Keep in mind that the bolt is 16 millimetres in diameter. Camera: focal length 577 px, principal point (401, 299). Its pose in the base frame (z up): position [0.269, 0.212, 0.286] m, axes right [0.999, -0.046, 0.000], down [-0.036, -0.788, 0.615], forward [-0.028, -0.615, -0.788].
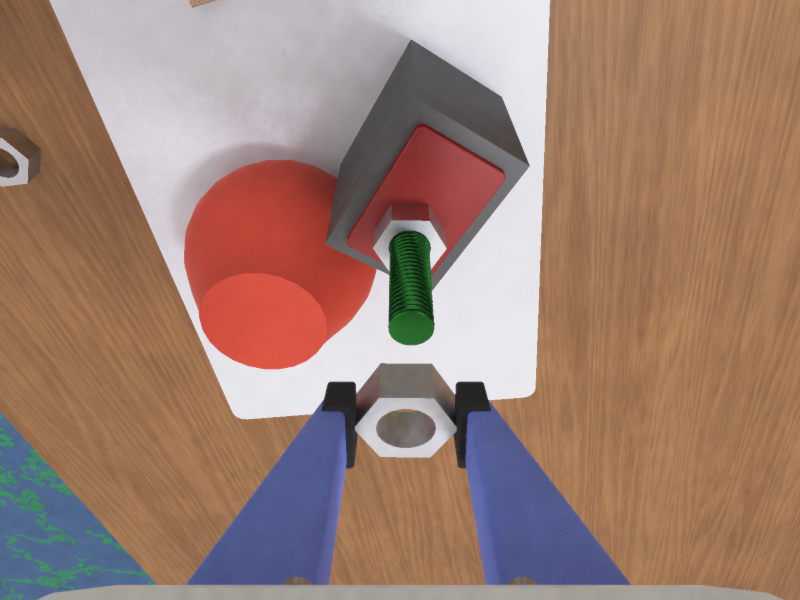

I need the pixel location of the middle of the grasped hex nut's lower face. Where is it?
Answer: (405, 393)
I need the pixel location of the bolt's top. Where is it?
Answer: (411, 329)
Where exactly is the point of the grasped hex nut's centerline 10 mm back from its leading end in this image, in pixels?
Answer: (405, 419)
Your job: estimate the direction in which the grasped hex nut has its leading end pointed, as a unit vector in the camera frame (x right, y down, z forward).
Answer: [0.00, -0.61, 0.79]
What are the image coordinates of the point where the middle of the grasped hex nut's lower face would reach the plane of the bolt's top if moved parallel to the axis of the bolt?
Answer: (405, 336)
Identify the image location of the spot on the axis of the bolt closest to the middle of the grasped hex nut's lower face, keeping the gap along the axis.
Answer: (412, 386)
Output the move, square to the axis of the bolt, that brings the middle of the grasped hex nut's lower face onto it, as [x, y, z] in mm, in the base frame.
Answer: [2.2, 2.8, 0.0]
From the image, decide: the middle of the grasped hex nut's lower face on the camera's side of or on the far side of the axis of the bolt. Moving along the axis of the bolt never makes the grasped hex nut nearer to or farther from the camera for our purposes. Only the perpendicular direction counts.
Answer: Far side
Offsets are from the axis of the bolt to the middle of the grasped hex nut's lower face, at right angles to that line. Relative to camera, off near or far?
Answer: Far
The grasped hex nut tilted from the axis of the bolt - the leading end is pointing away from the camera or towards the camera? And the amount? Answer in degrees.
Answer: 0°
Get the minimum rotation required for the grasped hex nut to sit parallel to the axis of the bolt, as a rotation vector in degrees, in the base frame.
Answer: [0, 0, 0]
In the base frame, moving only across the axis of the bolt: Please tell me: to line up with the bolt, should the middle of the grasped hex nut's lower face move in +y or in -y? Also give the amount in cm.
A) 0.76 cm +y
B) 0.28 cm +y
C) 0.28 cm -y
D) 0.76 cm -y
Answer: B
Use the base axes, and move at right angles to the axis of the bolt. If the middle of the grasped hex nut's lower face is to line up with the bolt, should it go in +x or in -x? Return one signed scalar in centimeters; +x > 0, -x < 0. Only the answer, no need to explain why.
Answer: 0.22
